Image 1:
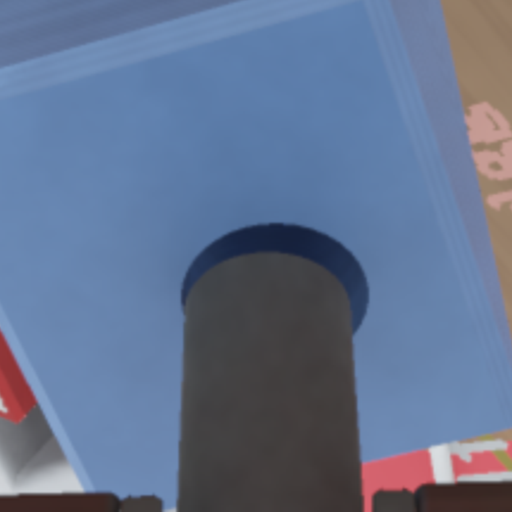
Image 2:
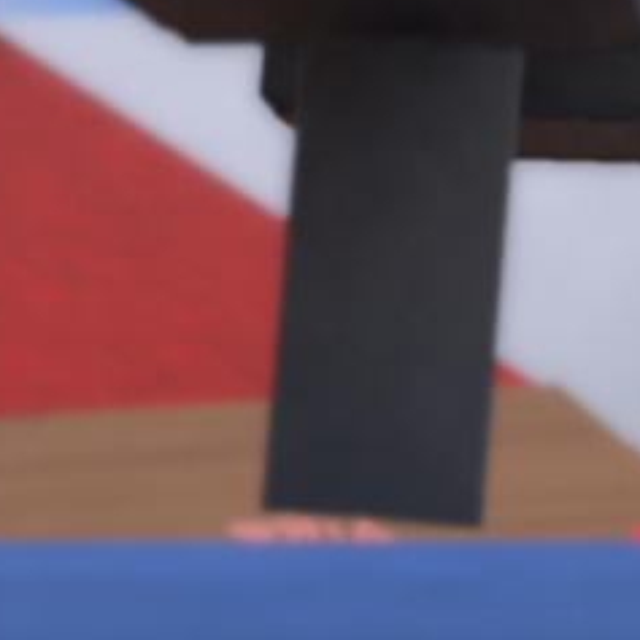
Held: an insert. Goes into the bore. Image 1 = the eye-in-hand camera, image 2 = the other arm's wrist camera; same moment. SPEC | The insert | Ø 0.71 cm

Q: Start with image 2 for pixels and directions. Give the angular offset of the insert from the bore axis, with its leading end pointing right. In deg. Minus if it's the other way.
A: -5
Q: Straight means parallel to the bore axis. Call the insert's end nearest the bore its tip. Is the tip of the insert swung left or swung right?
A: It's swung left.
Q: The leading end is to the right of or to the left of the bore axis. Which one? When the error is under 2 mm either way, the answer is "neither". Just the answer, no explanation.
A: neither
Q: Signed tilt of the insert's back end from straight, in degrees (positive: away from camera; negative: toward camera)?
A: -2°
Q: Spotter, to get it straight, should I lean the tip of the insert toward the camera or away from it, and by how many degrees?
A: Toward the camera, 2°
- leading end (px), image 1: x=267, y=312
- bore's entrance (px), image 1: x=275, y=297
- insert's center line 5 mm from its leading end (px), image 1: x=268, y=404
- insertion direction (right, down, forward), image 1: [-0.01, -0.48, 0.88]
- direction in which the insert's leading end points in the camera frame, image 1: [0.00, -0.55, 0.83]
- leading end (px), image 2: x=371, y=520
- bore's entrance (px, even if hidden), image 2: x=371, y=547
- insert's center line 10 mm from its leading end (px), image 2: x=398, y=206
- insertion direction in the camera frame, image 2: [0.00, 1.00, -0.06]
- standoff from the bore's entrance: 1 mm
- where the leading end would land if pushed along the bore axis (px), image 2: x=371, y=547
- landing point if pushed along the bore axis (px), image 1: x=267, y=299
